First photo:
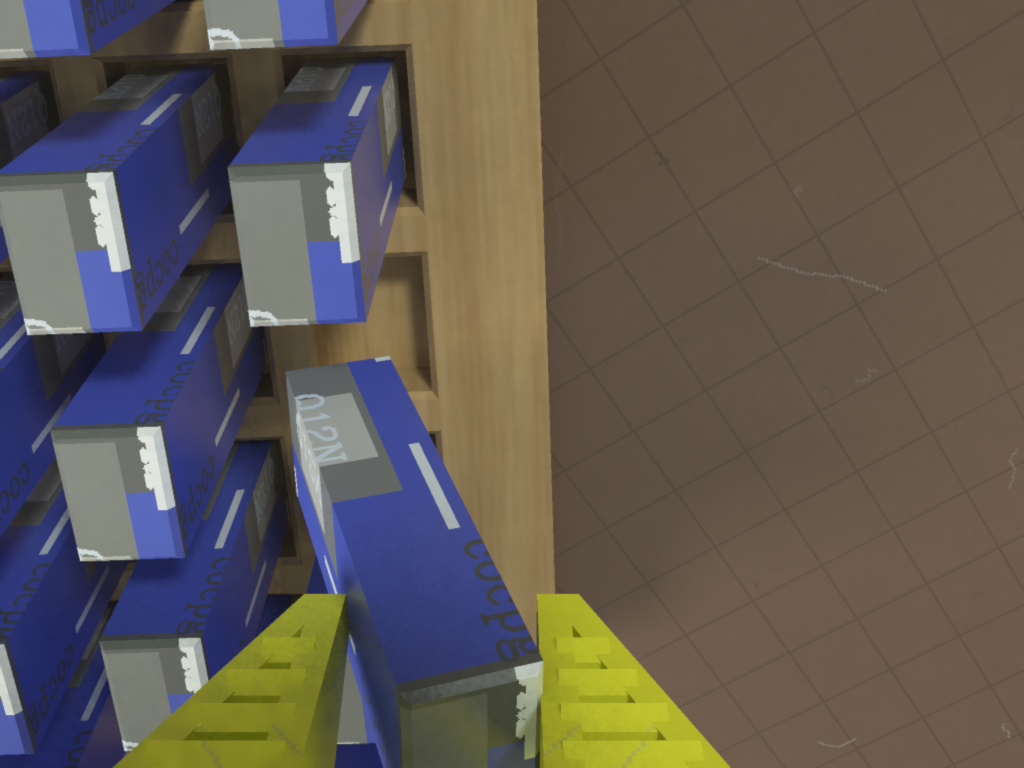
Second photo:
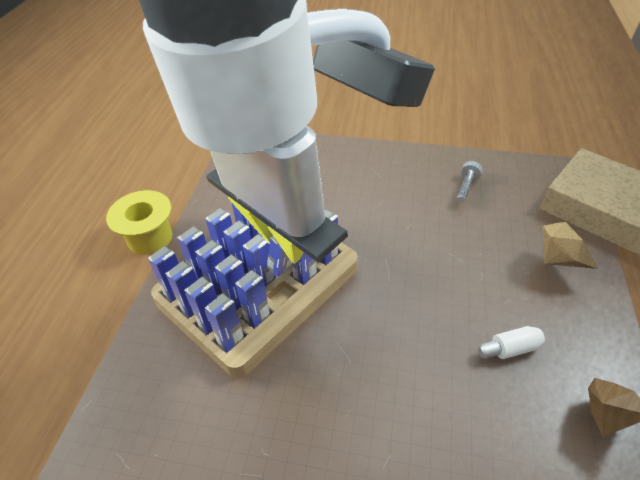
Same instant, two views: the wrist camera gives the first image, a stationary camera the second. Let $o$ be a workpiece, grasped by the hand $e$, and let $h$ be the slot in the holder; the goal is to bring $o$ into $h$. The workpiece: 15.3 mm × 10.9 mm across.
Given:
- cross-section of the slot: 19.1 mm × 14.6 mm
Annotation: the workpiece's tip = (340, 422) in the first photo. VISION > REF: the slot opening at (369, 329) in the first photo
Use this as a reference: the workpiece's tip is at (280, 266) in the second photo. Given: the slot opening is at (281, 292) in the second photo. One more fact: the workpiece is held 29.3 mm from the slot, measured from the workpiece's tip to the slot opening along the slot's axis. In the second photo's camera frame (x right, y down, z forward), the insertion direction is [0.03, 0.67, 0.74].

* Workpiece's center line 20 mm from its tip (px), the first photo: (384, 532)
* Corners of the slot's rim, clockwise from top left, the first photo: (304, 262), (421, 258), (431, 393), (321, 397)
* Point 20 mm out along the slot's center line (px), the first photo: (351, 399)
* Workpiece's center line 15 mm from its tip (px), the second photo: (281, 257)
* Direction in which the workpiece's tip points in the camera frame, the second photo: [-0.14, 0.43, 0.89]
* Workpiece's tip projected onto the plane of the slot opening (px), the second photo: (283, 291)
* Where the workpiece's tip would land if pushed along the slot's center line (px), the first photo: (369, 316)

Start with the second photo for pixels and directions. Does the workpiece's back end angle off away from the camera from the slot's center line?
No

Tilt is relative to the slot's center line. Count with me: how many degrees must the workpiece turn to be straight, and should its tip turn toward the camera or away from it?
18 degrees, toward the camera.

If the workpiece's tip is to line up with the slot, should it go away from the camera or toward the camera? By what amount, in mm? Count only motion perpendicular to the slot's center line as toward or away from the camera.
1 mm toward

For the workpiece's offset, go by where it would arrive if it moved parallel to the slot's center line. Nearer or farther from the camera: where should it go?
nearer

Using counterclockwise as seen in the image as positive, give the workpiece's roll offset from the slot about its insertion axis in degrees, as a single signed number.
-2
